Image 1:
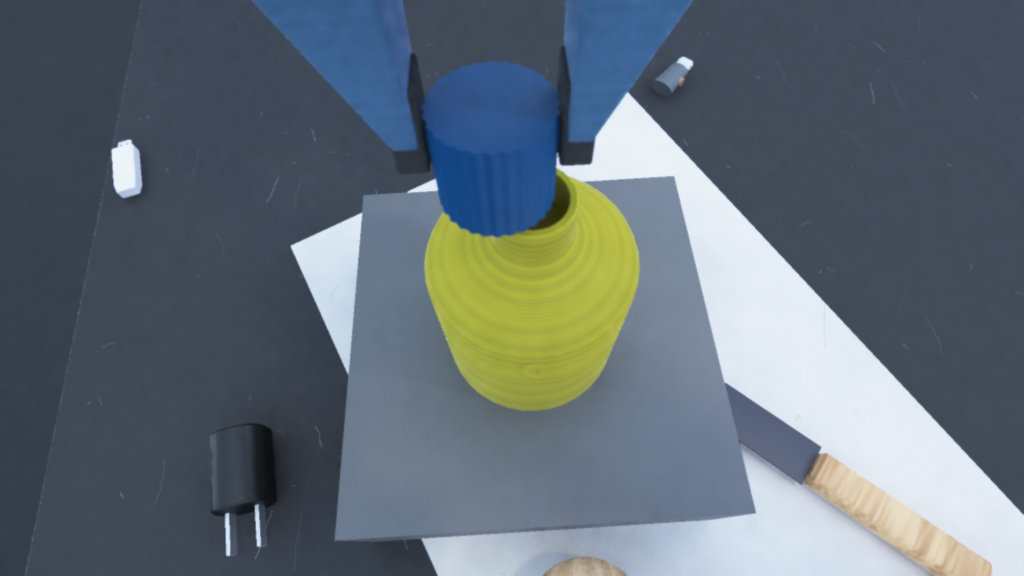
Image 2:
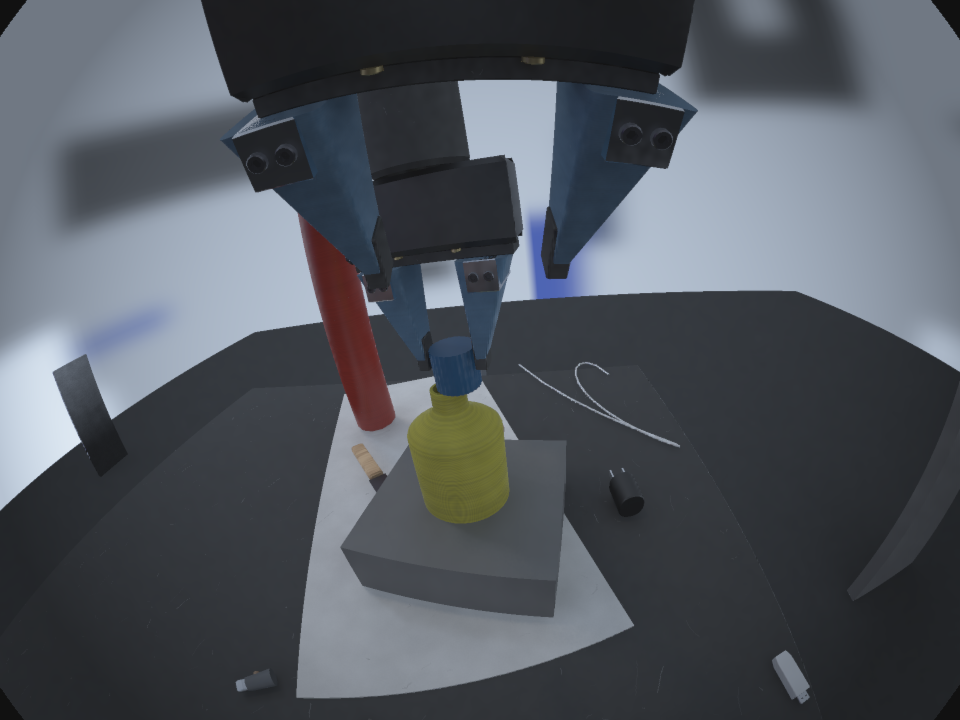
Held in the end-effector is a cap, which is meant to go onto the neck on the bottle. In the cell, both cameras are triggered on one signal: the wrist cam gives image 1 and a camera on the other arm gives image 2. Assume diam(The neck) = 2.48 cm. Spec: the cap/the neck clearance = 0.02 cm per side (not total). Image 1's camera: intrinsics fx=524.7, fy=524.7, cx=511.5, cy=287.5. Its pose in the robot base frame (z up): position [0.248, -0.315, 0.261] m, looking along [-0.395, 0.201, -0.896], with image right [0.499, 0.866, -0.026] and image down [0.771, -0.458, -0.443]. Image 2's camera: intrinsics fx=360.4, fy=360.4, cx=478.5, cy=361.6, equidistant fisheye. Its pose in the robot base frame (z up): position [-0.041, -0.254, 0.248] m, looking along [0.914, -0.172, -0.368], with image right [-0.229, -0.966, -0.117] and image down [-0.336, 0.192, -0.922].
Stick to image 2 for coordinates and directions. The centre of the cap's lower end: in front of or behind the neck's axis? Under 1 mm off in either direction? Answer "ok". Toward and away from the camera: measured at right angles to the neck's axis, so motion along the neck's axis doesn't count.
in front

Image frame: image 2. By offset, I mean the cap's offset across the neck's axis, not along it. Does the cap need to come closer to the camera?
No.

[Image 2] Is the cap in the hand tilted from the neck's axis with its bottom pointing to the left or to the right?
right

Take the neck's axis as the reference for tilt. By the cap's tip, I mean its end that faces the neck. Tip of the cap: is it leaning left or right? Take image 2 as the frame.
Right.

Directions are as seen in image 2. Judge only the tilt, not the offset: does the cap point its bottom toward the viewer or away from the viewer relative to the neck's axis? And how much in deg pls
5° away
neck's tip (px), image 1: (532, 197)
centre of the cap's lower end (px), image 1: (497, 191)
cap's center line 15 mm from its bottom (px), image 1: (494, 148)
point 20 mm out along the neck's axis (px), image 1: (532, 145)
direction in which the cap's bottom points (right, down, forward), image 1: [0.03, 0.52, 0.85]
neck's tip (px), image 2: (447, 386)
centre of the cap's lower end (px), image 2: (459, 384)
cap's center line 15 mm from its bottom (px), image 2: (455, 363)
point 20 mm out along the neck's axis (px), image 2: (442, 359)
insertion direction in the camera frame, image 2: [0.12, 0.92, 0.37]
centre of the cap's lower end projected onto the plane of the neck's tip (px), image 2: (459, 387)
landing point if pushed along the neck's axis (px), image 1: (497, 197)
